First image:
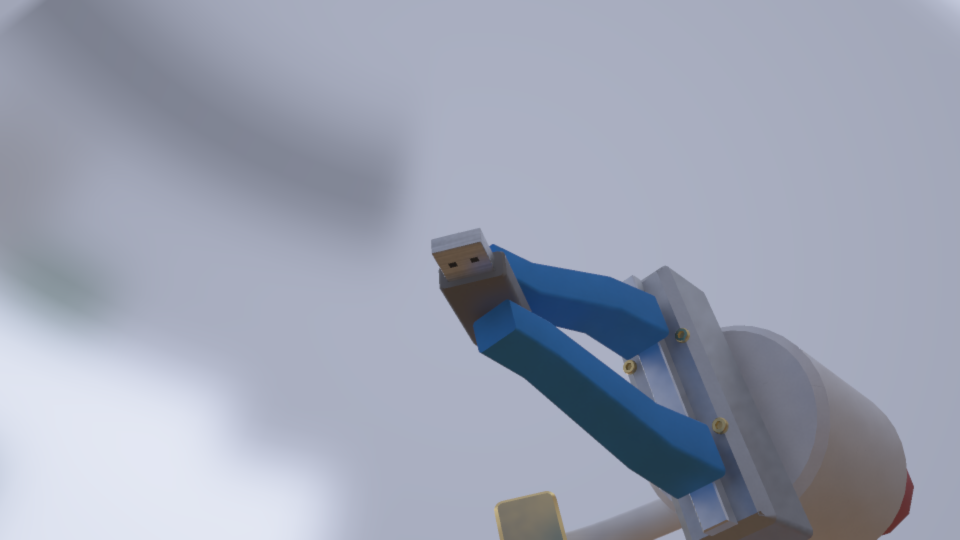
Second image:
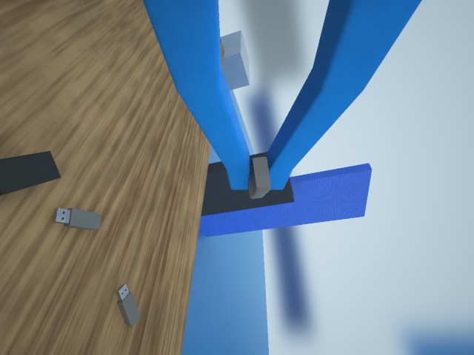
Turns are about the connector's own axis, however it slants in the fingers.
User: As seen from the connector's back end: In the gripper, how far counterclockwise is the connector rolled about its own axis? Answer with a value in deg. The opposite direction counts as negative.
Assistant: 7.2
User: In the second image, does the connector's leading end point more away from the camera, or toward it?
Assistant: Away
